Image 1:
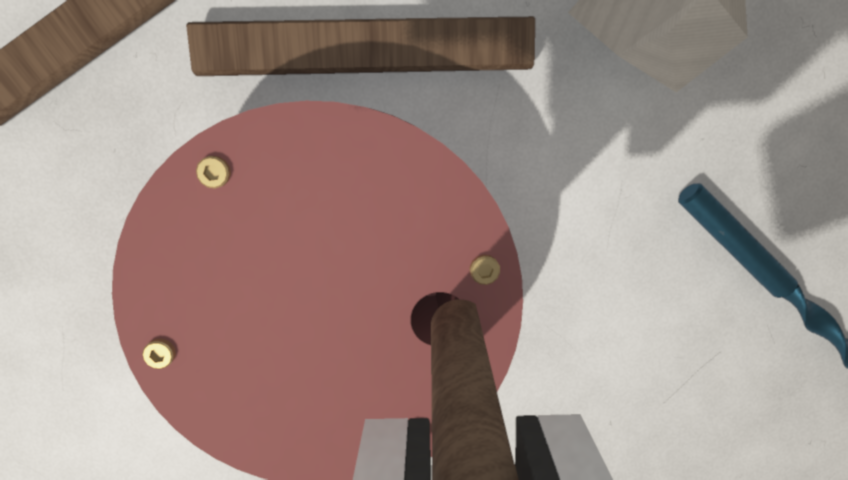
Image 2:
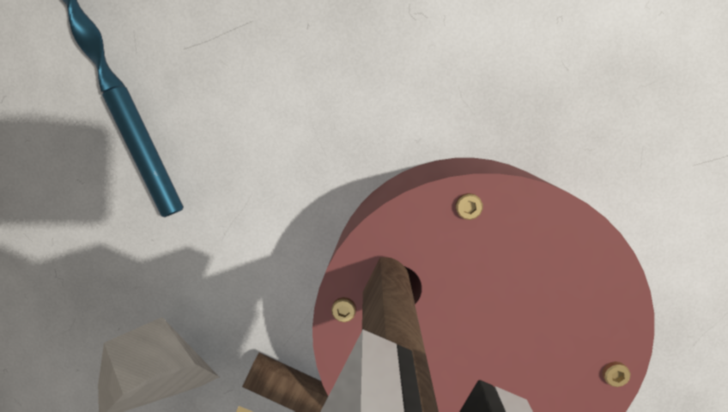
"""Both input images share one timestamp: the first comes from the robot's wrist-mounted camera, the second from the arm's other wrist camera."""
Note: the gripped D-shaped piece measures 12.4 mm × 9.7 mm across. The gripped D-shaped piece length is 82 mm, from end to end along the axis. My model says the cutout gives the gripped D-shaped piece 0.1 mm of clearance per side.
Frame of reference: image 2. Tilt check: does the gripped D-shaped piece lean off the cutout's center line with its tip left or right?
Left
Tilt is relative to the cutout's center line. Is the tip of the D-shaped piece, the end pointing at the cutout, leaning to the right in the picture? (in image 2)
No
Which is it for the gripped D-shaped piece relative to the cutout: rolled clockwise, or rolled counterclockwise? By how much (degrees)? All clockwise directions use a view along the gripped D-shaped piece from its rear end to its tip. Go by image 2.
23 deg counterclockwise
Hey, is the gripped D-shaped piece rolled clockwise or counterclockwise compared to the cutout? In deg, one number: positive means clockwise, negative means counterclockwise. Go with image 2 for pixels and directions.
-23
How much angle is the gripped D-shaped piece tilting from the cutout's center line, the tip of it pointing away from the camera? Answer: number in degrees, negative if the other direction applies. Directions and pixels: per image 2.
-1
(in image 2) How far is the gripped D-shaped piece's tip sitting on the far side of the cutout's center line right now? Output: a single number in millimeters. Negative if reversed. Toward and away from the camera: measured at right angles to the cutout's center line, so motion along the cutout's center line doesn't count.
-2.8
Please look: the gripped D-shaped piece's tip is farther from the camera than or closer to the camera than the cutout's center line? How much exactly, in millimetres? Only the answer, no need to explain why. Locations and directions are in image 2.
2.8 mm closer
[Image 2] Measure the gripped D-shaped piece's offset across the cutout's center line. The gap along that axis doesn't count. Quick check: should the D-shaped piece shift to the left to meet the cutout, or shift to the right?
It should shift to the right.
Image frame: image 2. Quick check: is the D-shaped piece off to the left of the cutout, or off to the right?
It's off to the left.
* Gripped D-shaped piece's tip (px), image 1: (459, 326)
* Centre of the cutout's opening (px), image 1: (439, 319)
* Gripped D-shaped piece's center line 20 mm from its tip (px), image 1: (465, 370)
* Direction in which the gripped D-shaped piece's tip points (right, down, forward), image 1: [0.01, -0.23, 0.97]
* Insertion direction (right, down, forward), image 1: [-0.05, -0.23, 0.97]
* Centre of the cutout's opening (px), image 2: (397, 288)
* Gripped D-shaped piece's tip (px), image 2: (384, 280)
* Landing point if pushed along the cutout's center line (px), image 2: (384, 277)
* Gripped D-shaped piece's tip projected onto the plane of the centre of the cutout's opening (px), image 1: (458, 323)
